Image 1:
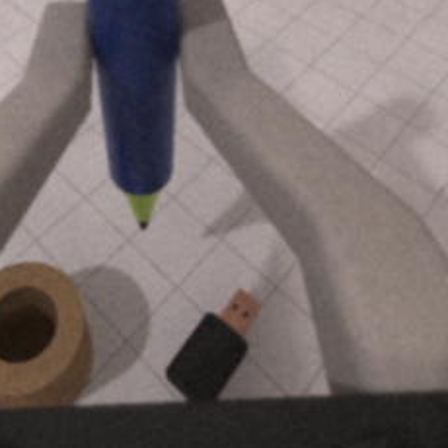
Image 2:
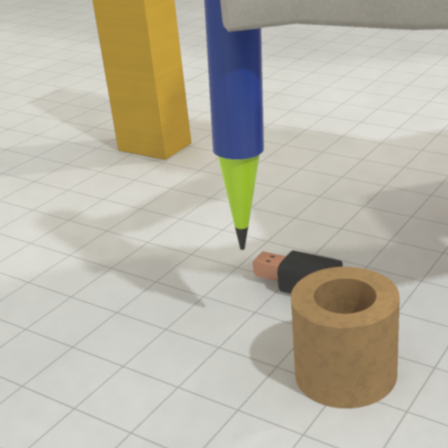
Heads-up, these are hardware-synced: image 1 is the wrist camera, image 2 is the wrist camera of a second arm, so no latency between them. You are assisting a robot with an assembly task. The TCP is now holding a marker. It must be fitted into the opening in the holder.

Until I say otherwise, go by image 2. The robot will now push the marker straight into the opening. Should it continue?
No. Tilt the marker's upper end 2.4 degrees left, pivoting on its bottom. Shift the marker 31.1 mm right and 25.5 mm towards the camera. Then slide it straight in.
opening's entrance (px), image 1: (21, 323)
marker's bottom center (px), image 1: (143, 227)
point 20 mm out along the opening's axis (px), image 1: (7, 293)
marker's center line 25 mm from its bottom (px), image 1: (141, 185)
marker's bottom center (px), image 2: (242, 248)
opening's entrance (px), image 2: (345, 295)
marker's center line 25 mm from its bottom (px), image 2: (239, 179)
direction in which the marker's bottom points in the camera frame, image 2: [0.00, 0.87, 0.50]
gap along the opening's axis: 3.1 mm
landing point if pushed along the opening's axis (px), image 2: (243, 256)
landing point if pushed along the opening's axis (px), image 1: (143, 232)
